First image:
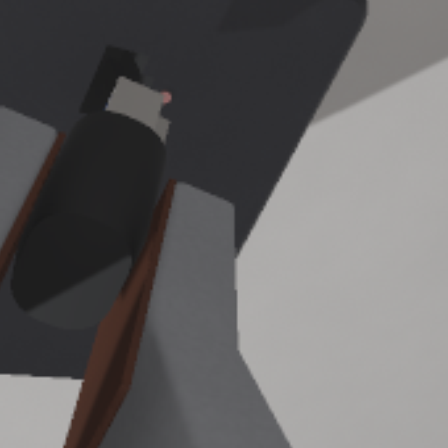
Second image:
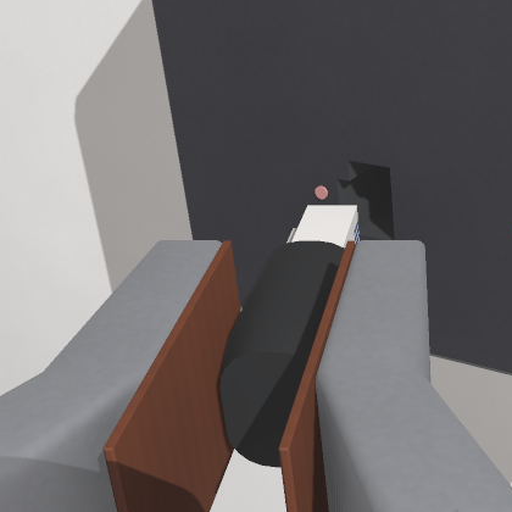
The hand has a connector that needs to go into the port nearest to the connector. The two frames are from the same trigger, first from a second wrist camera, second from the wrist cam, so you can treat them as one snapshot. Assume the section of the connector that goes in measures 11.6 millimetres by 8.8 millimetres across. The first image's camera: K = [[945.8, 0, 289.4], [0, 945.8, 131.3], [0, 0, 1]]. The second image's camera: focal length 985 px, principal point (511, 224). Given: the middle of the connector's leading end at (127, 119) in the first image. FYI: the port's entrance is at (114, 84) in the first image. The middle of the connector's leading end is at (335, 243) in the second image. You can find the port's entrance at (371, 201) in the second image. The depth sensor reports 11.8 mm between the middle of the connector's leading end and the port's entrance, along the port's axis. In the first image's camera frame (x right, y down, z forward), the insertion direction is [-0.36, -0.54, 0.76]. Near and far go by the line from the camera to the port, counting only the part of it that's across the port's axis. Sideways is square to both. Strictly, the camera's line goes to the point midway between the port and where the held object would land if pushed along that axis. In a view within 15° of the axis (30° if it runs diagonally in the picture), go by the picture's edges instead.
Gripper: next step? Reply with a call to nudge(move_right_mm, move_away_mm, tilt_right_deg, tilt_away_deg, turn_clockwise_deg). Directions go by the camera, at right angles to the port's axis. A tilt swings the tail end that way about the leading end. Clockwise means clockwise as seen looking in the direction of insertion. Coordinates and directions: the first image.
nudge(0.3, 1.5, 18, 15, 0)

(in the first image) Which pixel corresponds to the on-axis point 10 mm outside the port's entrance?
(129, 119)

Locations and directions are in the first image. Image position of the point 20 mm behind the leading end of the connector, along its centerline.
(101, 189)

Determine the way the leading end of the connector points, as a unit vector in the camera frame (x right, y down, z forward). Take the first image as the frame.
[0.00, -0.44, 0.90]

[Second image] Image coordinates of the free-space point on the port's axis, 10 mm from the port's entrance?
(334, 230)

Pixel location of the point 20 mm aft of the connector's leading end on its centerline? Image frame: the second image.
(308, 320)

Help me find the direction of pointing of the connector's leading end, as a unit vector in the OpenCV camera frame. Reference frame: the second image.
[0.00, -0.44, 0.90]

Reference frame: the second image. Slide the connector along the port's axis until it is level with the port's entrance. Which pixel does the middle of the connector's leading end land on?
(379, 208)

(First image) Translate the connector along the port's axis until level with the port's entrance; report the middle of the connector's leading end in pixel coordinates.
(109, 77)
